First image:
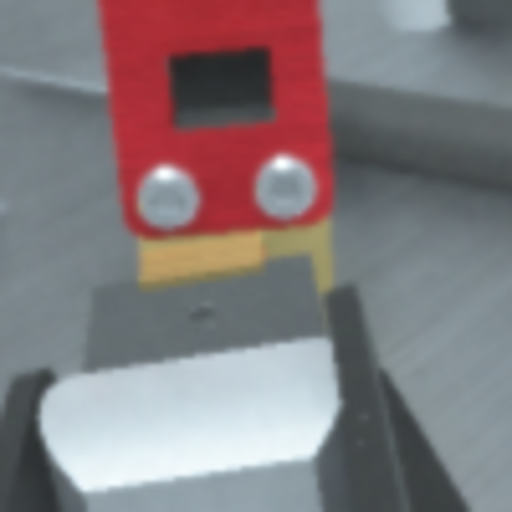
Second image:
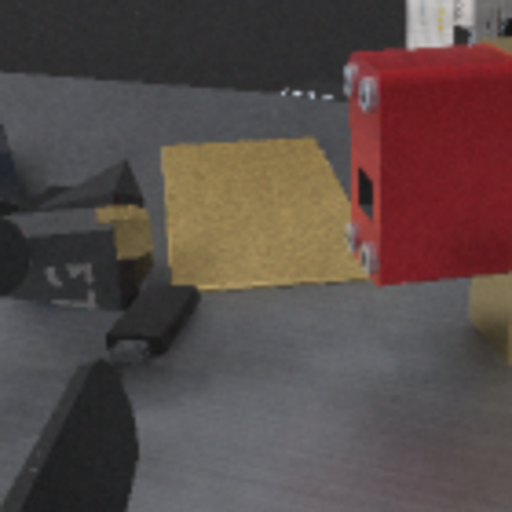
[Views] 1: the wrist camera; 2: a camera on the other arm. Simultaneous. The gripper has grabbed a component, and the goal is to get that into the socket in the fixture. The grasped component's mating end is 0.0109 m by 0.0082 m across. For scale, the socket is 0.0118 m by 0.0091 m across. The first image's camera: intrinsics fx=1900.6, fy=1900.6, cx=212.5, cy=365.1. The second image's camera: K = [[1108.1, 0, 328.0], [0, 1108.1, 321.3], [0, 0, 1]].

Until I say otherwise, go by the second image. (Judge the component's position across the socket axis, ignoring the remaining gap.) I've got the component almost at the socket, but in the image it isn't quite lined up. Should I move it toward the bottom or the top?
top
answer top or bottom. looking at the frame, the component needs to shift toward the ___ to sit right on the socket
top
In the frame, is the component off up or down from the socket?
down
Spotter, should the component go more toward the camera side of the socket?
Yes
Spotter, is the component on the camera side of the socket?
No
